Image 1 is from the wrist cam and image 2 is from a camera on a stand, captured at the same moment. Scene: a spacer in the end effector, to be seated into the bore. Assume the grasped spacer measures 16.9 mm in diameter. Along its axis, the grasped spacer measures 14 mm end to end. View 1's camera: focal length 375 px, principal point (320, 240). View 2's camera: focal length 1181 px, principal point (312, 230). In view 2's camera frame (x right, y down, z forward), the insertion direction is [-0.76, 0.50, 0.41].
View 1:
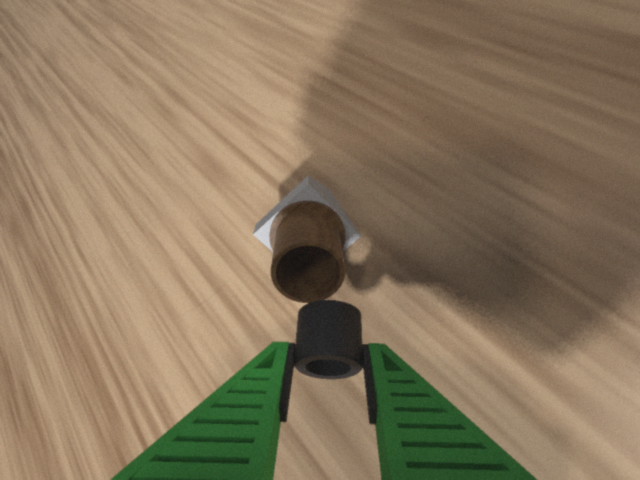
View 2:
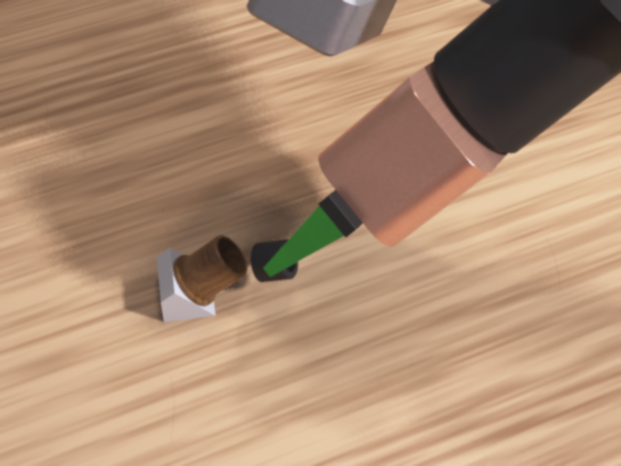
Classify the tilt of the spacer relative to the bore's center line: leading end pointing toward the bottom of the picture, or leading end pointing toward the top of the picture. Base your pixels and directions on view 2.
Up
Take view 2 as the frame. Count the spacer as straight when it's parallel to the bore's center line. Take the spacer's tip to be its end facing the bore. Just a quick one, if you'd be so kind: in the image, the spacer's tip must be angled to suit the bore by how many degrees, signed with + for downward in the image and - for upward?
+23.3°
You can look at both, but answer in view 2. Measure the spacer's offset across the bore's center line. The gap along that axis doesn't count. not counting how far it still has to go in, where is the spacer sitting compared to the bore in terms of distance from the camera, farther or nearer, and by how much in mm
farther, 5.9 mm
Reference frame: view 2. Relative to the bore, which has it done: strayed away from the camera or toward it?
away
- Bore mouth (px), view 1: (308, 273)
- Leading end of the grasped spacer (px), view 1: (329, 315)
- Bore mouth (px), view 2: (231, 255)
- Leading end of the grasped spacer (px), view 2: (260, 262)
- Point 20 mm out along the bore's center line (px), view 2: (267, 231)
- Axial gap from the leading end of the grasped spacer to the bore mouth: 6.3 mm
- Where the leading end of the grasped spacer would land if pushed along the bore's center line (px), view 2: (249, 269)
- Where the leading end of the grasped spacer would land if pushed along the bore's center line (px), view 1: (328, 301)
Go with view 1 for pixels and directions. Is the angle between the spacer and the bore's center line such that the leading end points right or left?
Right
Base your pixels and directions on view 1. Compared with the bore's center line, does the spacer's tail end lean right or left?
Left
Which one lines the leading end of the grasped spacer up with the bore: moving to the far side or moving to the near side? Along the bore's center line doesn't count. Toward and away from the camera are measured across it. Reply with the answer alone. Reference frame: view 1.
Near side
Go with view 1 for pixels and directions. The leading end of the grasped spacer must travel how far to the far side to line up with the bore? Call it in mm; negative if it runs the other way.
-9.6
